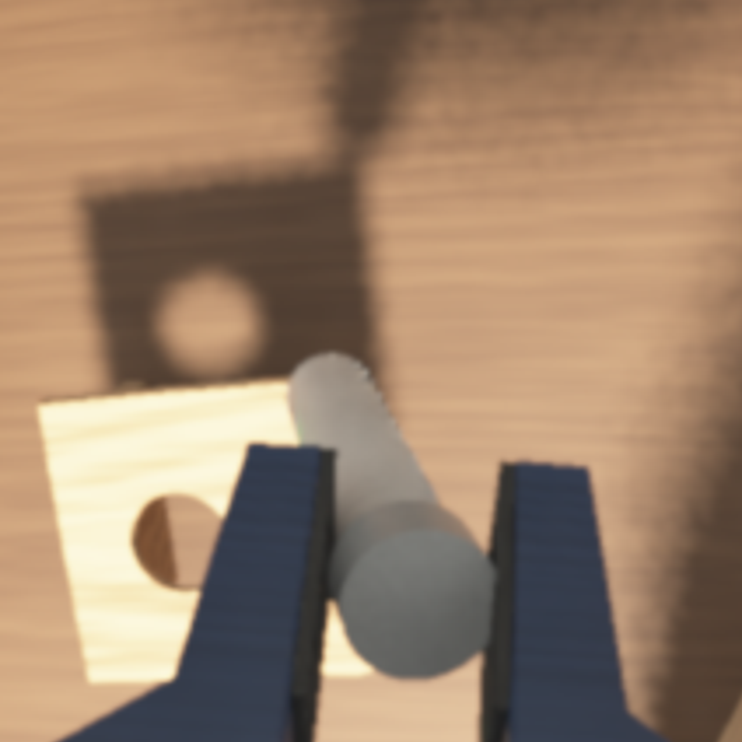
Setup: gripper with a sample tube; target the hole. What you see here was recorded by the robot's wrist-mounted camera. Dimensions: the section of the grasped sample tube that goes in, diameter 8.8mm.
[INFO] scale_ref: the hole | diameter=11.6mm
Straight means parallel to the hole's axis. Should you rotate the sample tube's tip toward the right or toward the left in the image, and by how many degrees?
Toward the right, 16°

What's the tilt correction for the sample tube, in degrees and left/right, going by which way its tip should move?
16° right

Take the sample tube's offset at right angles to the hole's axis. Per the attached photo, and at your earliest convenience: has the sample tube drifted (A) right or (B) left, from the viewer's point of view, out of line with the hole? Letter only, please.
A

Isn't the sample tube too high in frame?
Yes

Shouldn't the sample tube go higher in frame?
No
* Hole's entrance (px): (180, 543)
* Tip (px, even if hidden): (329, 395)
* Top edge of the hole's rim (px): (177, 492)
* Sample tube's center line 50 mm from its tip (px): (413, 589)
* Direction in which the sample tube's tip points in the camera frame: [-0.15, -0.40, 0.90]
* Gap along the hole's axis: 0.0043 m
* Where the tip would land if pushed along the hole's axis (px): (336, 385)
